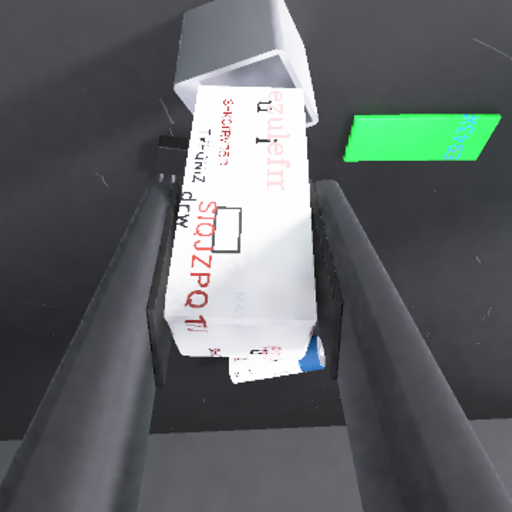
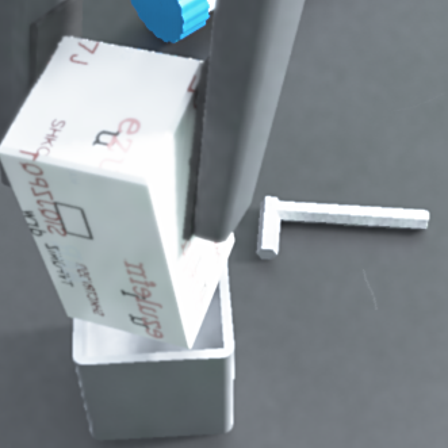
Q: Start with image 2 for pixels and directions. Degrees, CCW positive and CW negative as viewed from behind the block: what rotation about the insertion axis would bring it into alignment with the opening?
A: 23°
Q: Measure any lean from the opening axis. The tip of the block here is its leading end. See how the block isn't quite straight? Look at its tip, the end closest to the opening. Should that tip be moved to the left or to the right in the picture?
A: Left
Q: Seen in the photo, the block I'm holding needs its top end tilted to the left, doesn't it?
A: No
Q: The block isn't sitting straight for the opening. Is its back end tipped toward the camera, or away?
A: Toward
